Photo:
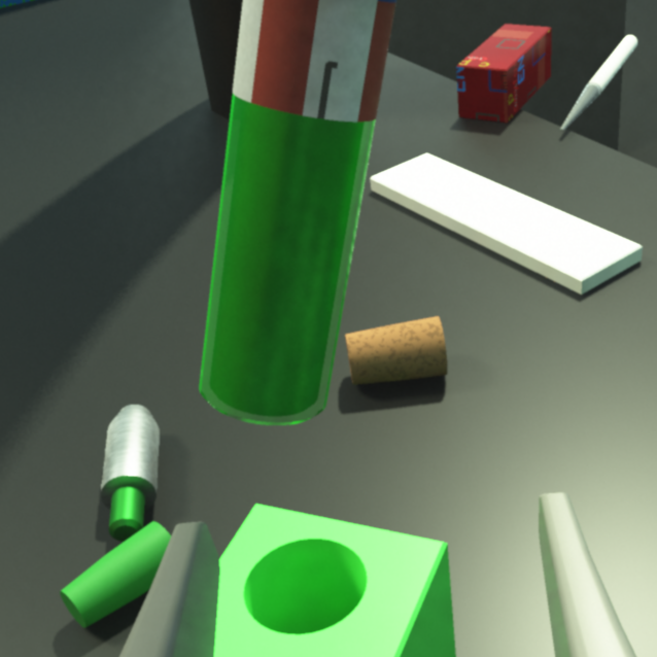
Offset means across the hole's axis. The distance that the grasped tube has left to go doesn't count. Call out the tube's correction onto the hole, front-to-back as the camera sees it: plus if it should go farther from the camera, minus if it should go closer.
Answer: -1.5 mm
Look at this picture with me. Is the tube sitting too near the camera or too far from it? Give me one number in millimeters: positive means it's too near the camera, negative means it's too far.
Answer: -1.5 mm
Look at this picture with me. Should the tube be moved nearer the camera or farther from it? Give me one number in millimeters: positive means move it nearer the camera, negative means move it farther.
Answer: +1.5 mm
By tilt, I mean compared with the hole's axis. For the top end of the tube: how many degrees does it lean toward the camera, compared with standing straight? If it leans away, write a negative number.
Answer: -10°
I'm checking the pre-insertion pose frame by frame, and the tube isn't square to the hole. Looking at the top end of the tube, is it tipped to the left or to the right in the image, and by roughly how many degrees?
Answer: To the right, about 18°
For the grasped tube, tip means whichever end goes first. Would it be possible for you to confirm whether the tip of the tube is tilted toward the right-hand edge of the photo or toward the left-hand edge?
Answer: It is tilted toward the left-hand edge.
